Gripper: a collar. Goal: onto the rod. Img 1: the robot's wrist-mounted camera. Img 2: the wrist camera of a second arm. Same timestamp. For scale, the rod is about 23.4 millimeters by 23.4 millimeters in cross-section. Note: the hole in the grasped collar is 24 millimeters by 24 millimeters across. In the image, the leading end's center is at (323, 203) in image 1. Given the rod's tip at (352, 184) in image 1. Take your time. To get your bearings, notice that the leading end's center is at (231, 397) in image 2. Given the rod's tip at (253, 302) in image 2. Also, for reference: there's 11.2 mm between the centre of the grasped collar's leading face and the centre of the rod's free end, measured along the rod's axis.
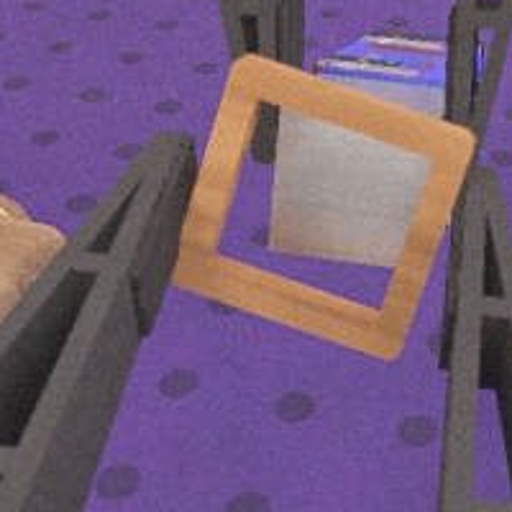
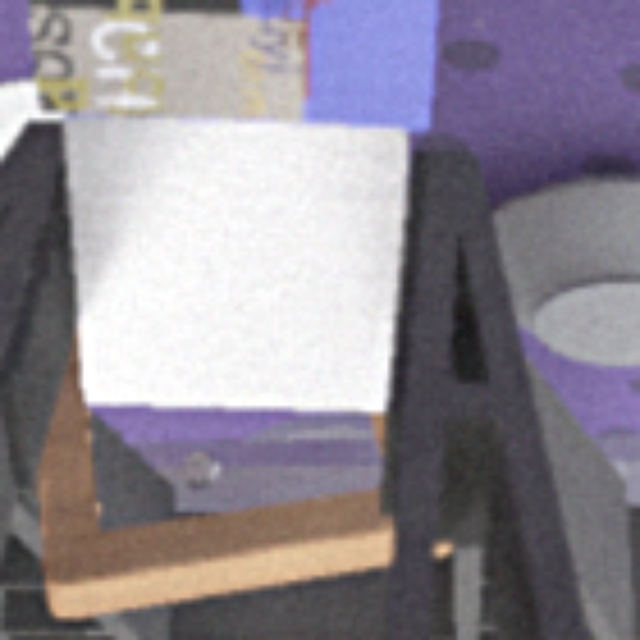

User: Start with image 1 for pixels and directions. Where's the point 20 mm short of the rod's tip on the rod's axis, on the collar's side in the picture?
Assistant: (325, 220)
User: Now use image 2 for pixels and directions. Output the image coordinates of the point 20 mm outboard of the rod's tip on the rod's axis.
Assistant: (254, 471)
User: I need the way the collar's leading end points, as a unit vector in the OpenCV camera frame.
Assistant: [0.04, -0.80, -0.60]
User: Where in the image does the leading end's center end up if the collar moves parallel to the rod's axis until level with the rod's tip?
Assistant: (229, 299)
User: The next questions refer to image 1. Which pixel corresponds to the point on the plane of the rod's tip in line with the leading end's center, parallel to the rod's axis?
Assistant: (339, 184)
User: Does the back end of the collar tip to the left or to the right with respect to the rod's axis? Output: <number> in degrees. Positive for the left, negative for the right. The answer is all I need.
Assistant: -1
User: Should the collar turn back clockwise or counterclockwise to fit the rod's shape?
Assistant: counterclockwise
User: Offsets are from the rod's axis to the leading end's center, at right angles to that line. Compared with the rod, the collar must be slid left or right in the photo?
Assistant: Right
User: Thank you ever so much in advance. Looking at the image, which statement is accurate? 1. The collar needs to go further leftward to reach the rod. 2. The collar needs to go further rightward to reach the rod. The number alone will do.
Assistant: 2
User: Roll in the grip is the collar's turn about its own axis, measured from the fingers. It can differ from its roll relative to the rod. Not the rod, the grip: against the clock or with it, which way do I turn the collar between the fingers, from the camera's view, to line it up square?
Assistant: against
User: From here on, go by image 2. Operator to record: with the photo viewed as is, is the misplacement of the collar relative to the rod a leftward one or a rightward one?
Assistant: Leftward
